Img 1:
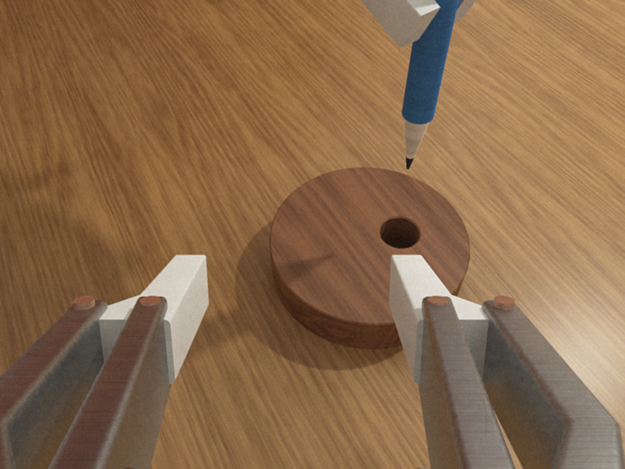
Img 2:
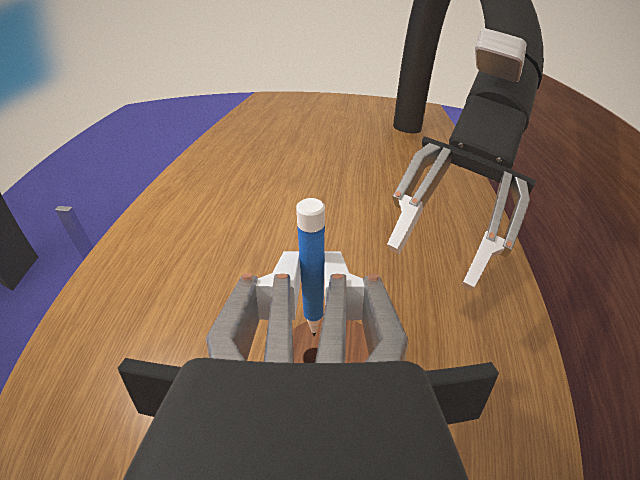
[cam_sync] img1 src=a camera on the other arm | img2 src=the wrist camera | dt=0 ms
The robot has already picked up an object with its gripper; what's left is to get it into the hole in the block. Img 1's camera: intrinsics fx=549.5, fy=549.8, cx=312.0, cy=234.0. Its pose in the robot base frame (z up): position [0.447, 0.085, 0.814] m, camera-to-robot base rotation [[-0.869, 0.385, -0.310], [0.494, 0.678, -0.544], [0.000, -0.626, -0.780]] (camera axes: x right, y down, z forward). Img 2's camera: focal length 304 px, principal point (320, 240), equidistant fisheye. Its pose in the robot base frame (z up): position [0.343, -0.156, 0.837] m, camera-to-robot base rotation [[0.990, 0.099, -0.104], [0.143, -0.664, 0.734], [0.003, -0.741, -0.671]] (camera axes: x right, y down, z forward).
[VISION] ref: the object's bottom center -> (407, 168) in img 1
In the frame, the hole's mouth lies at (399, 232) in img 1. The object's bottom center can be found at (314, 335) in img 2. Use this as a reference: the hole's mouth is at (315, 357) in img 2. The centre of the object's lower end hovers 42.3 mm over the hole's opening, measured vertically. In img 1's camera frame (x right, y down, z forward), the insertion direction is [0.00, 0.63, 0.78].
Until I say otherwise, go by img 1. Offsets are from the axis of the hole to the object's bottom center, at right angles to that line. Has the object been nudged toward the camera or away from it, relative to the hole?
Away from it
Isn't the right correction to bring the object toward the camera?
Yes
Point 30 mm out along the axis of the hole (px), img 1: (407, 190)
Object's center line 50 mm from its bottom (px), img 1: (425, 70)
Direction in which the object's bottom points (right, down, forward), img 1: [0.00, 0.63, 0.78]
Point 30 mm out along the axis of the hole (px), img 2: (314, 340)
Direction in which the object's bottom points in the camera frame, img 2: [0.00, 0.74, 0.68]
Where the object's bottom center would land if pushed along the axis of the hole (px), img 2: (314, 360)
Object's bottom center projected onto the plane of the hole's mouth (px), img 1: (396, 228)
